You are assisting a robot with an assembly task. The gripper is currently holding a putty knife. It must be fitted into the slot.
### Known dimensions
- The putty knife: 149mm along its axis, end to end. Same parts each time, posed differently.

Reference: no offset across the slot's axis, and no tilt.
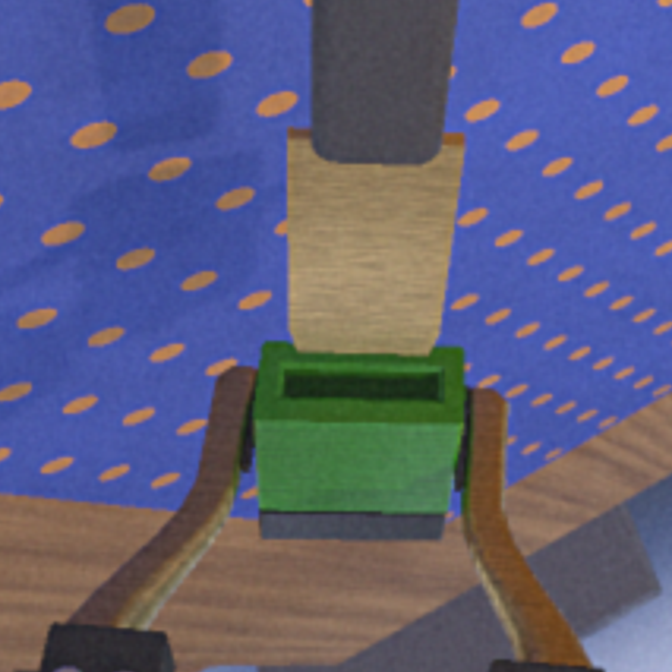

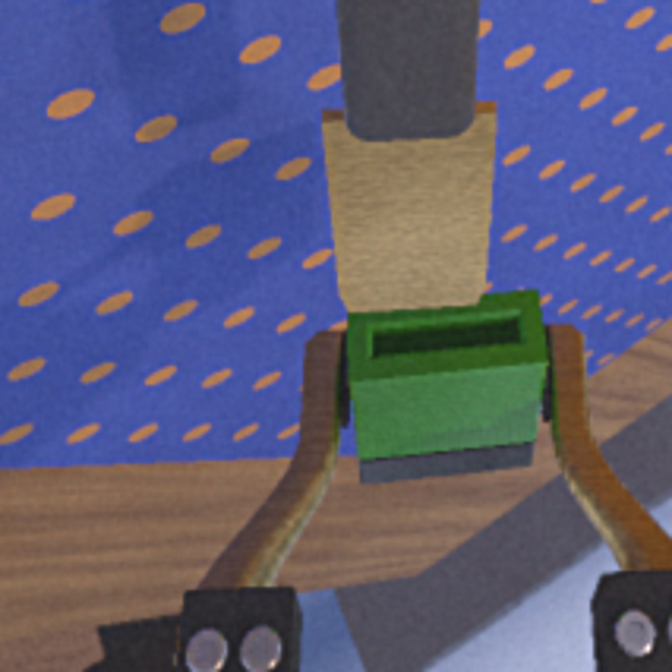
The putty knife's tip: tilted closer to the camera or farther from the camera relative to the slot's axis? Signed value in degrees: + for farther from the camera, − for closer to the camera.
0
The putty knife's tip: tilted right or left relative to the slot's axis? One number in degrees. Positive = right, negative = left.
0
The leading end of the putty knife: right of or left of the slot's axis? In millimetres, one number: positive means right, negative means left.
-5.4
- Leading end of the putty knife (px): [412, 305]
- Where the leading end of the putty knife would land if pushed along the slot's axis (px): [413, 347]
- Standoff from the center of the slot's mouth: 16.7 mm

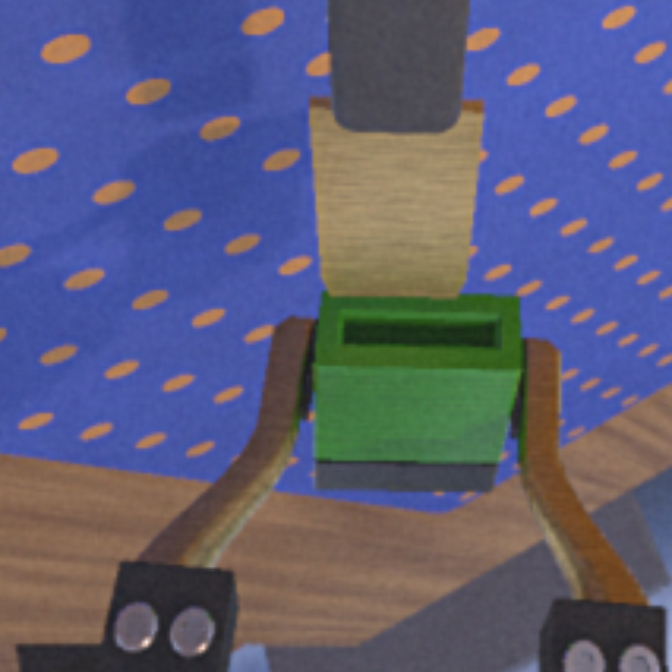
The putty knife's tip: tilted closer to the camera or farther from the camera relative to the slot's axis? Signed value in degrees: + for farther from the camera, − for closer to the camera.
4
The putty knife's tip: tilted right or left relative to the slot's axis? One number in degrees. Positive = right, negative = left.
2
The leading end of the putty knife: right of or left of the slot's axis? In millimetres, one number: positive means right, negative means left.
-4.8
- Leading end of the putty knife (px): [394, 293]
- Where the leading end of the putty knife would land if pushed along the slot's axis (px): [392, 316]
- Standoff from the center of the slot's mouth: 7.7 mm

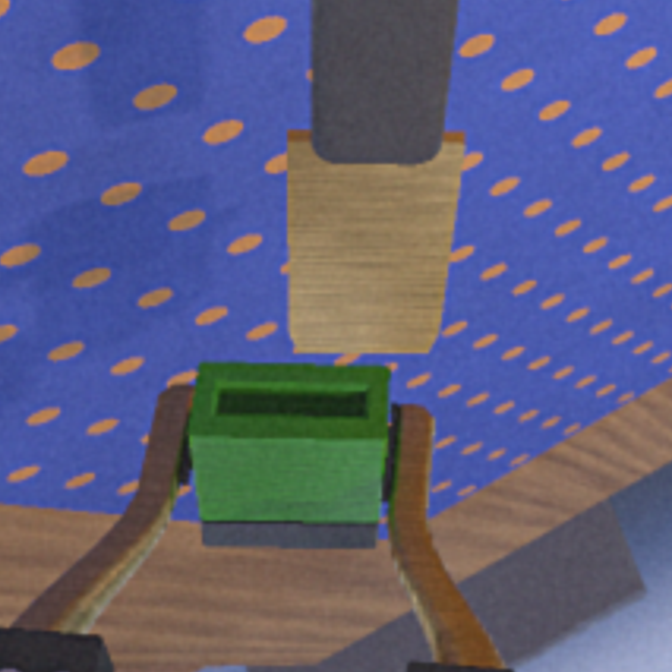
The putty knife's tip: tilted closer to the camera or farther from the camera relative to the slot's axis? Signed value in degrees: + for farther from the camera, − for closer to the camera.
0
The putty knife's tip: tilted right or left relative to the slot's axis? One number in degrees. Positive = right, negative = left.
0
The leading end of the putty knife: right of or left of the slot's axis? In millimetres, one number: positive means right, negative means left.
11.4
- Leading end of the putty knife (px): [363, 350]
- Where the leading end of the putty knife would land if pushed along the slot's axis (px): [358, 427]
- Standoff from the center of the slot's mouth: 29.0 mm

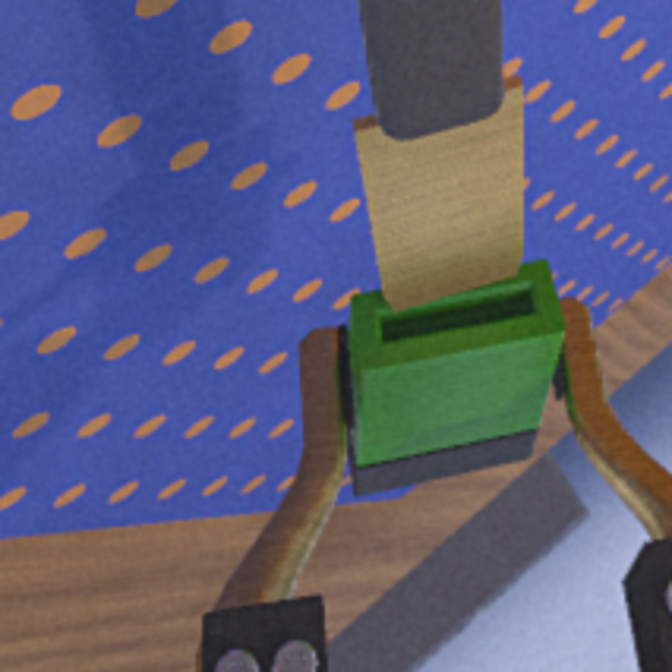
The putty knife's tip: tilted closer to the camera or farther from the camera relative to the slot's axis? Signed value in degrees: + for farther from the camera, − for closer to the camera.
5
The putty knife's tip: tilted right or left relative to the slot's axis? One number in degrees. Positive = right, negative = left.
5
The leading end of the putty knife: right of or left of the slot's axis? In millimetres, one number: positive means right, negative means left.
-1.0
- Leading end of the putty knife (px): [455, 290]
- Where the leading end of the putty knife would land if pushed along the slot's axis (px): [454, 297]
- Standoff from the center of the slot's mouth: 2.5 mm

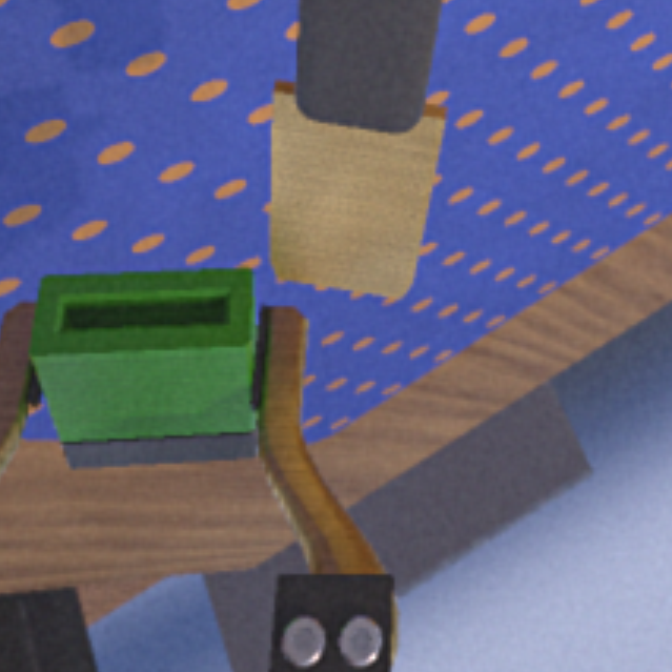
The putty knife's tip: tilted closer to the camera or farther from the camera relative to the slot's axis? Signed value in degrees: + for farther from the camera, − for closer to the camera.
2
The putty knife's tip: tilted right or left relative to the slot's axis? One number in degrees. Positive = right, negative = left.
-1
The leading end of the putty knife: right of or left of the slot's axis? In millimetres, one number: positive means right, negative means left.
30.4
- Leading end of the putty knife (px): [340, 286]
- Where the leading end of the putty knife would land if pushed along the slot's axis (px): [340, 289]
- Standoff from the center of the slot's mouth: 1.4 mm

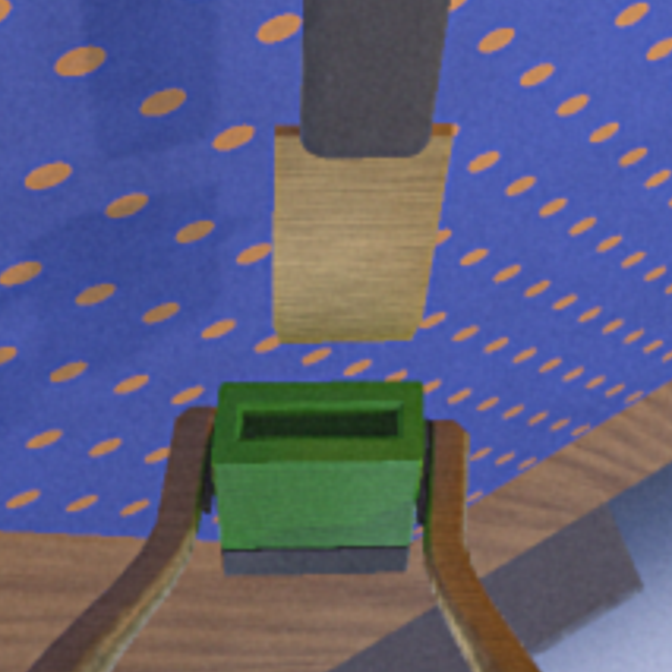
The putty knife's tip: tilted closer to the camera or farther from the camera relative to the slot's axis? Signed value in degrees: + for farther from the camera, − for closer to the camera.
1
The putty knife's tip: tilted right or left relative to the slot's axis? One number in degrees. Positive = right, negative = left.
-1
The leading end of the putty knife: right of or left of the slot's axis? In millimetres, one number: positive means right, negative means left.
3.6
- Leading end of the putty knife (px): [345, 339]
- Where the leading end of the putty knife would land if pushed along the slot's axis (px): [343, 385]
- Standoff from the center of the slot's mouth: 16.5 mm

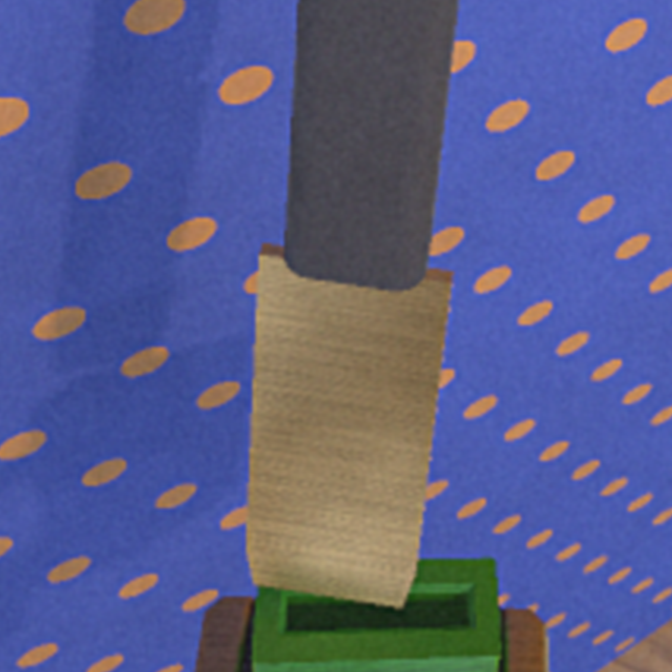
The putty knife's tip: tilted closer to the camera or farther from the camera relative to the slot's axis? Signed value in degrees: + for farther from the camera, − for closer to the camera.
-9
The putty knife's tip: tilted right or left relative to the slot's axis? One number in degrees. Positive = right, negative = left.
-1
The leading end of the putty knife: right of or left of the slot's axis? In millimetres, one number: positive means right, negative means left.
-6.8
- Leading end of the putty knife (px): [328, 592]
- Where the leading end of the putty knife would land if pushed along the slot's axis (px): [327, 609]
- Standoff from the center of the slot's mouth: 4.8 mm
